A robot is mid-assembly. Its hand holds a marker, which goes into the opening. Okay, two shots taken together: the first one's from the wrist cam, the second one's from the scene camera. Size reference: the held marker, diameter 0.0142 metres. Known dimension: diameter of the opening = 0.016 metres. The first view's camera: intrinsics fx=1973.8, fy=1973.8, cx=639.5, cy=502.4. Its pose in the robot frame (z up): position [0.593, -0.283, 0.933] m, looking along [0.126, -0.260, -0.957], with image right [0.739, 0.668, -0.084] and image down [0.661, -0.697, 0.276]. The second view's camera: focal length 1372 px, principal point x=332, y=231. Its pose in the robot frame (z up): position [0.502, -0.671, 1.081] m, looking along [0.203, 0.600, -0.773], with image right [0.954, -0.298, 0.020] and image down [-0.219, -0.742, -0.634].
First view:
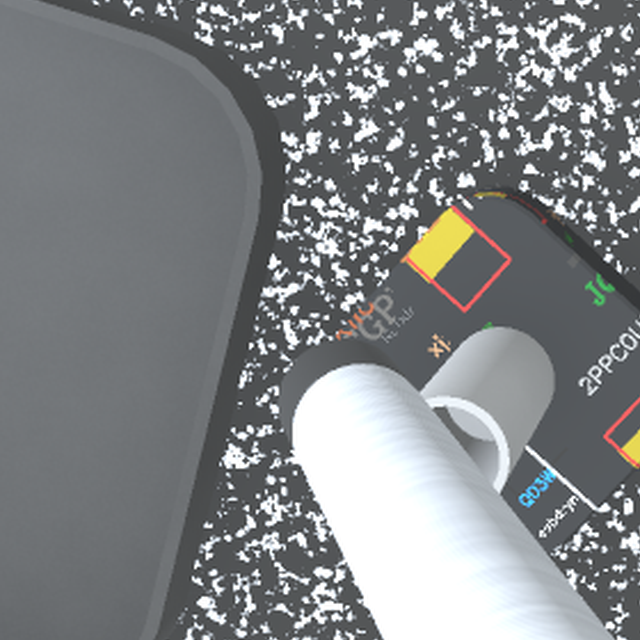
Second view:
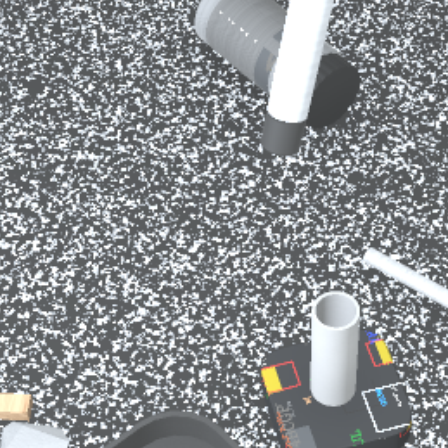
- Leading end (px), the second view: x=279, y=147
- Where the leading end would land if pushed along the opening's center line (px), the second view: x=281, y=277
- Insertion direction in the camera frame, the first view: [0.08, -0.28, 0.96]
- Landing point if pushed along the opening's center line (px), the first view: x=460, y=283
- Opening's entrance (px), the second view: x=335, y=310
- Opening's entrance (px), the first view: x=447, y=457
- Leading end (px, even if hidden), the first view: x=342, y=400
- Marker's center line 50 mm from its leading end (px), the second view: x=307, y=18
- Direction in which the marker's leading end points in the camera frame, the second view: [-0.21, 0.82, 0.53]
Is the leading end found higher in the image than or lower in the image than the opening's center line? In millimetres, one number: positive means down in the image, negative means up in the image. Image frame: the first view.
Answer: -27
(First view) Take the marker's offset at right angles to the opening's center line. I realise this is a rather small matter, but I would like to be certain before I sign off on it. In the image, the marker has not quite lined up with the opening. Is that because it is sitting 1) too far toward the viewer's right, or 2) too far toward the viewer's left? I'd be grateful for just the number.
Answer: 1
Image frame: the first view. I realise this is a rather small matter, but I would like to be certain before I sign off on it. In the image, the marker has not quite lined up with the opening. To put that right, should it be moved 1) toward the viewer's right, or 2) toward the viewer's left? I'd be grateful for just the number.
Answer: 2
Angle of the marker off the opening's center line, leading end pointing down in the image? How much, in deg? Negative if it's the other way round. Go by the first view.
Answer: -1
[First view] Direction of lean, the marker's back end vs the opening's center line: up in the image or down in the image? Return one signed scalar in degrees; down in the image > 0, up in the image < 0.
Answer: 1
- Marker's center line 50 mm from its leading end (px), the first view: x=424, y=531
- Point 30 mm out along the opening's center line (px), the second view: x=337, y=263
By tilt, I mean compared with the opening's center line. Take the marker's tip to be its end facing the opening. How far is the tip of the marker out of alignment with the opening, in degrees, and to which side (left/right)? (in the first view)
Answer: 21 degrees, left
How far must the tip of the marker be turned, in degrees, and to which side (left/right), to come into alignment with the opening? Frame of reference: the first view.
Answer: 21 degrees, right
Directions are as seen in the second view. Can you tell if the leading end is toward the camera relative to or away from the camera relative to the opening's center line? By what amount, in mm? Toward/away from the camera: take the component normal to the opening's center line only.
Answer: Away, 16 mm
